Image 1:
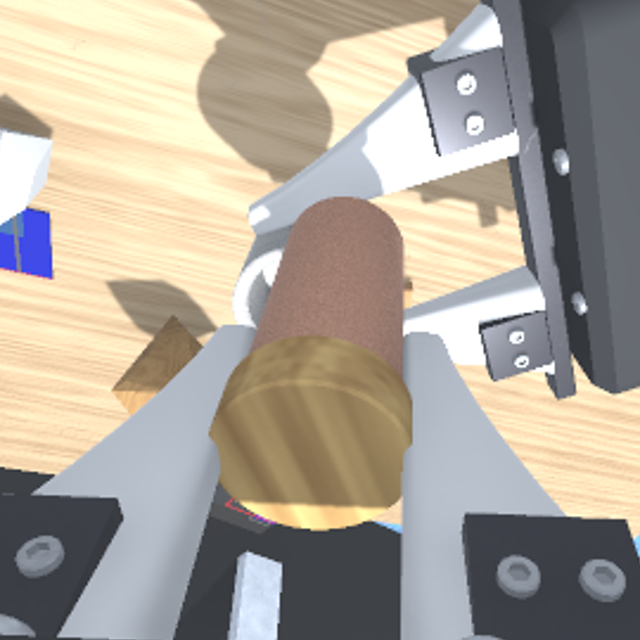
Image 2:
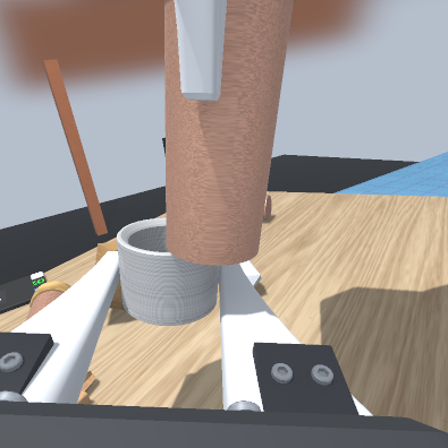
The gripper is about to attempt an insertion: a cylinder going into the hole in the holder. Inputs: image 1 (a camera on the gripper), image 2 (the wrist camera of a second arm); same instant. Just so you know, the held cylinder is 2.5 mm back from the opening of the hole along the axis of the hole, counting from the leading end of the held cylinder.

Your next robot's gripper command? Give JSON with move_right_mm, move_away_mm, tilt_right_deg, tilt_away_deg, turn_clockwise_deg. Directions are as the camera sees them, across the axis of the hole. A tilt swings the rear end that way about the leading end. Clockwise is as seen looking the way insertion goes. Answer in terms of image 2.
{"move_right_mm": -12.3, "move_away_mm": 15.3, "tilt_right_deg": 0, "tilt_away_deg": 0, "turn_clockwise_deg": 0}
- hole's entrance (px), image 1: (303, 312)
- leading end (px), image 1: (346, 252)
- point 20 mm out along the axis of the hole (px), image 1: (290, 364)
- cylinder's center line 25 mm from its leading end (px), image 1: (335, 316)
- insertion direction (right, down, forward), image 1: [0.03, -0.61, 0.79]
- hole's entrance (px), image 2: (169, 233)
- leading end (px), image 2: (212, 245)
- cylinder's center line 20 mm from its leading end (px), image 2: (217, 167)
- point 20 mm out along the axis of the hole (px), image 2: (169, 166)
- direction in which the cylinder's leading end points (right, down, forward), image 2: [-0.04, 0.89, 0.46]
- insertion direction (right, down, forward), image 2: [-0.04, 0.89, 0.46]
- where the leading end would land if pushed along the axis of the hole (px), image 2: (211, 254)
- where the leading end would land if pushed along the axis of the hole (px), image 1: (347, 247)
